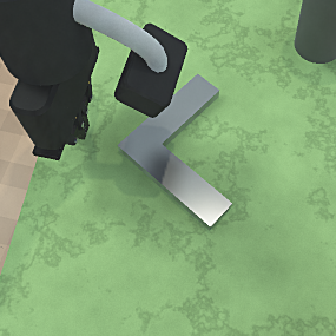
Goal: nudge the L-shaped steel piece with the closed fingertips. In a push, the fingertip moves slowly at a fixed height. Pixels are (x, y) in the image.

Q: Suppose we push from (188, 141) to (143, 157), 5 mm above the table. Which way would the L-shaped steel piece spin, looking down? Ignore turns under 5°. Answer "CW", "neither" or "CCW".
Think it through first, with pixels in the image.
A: In the image, it goes mostly left.
The center of mass is at (176, 147).
The push's line passes through the center of mass.
Pushing left, through the center of mass, slides it with almost no turn.
Answer: neither
